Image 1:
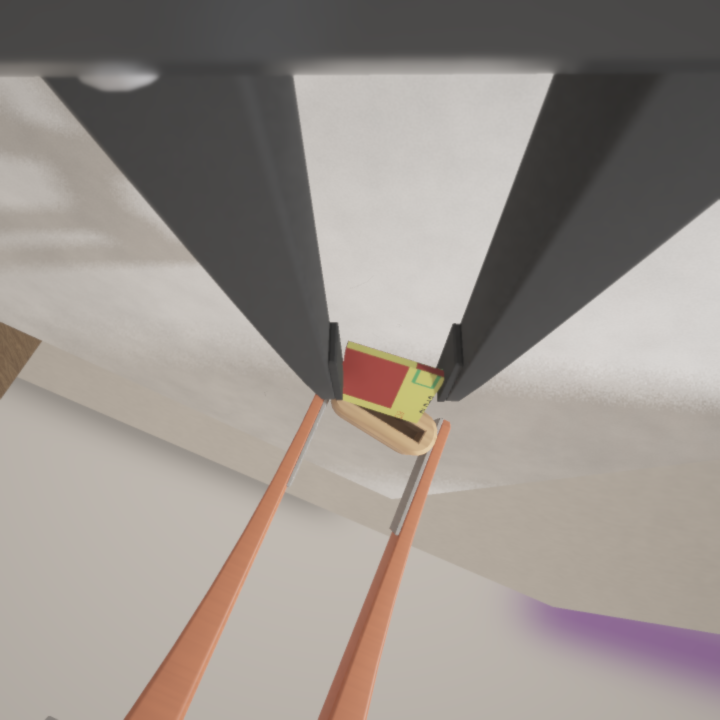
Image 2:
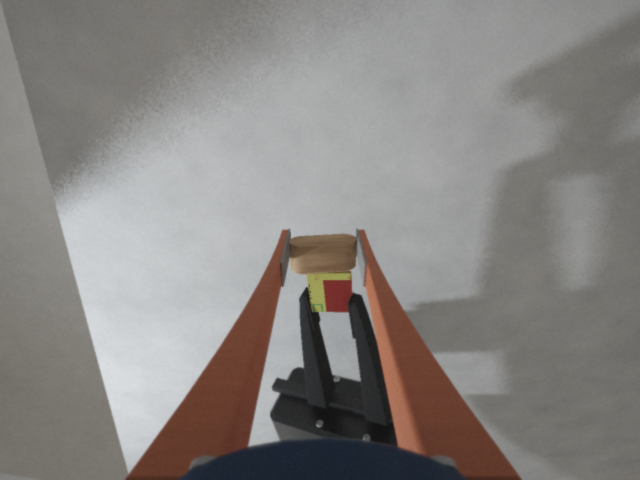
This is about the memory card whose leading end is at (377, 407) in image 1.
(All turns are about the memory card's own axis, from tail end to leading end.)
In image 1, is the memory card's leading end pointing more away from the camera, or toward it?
away
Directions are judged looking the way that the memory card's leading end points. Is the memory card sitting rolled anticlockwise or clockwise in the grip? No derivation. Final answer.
clockwise
